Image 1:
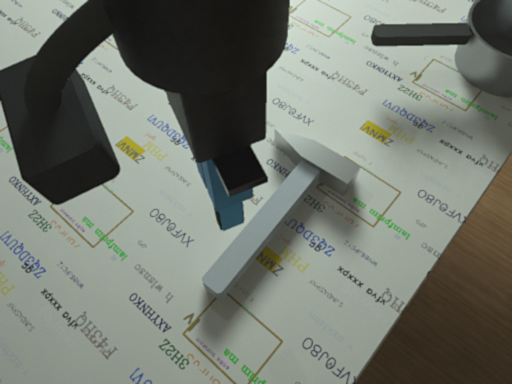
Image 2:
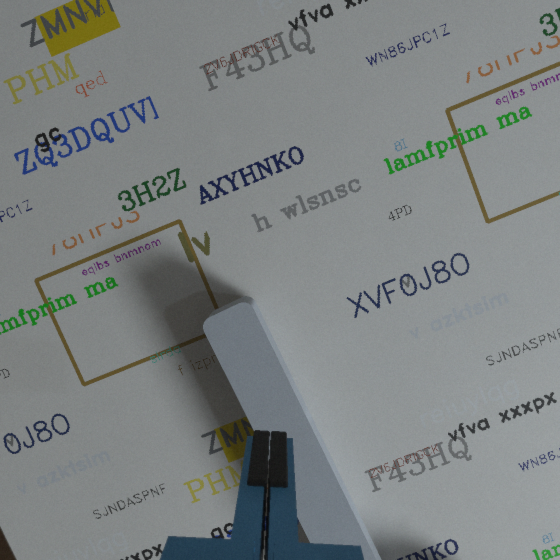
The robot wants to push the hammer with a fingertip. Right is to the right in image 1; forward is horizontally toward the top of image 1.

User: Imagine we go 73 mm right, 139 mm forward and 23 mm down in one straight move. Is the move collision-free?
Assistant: Yes
